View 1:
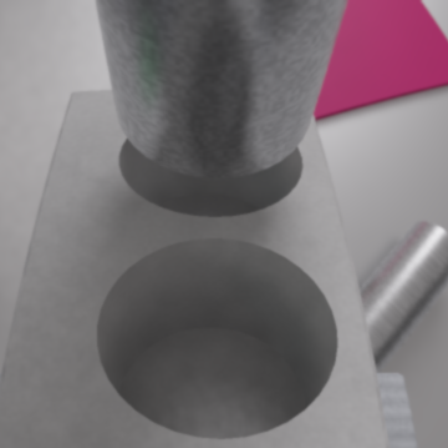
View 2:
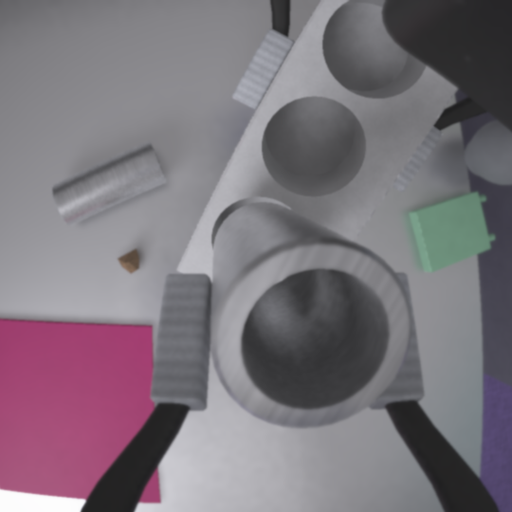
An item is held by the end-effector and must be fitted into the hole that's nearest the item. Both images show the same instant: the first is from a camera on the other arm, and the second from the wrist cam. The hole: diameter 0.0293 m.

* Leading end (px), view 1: (214, 96)
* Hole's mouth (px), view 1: (211, 154)
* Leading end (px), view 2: (263, 251)
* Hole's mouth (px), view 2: (258, 241)
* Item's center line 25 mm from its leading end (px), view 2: (275, 272)
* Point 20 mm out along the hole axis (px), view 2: (254, 274)
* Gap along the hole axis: 13 mm
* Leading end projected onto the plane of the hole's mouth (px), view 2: (265, 231)
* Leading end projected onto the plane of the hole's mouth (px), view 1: (211, 170)

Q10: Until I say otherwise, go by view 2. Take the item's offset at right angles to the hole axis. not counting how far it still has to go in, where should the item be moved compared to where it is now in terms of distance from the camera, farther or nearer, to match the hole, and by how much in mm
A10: farther, 4 mm

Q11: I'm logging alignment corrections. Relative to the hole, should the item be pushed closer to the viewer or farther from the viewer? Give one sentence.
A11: It should be pushed farther from the viewer.

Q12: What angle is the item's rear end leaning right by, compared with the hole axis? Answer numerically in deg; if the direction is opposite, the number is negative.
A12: +7

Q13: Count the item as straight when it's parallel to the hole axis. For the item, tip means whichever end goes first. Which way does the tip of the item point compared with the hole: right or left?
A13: Left

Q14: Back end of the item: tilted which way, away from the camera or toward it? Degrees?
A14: Toward the camera, 18°

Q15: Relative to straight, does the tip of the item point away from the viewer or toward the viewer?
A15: away

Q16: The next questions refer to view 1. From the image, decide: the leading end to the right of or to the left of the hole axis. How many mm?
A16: 0 mm
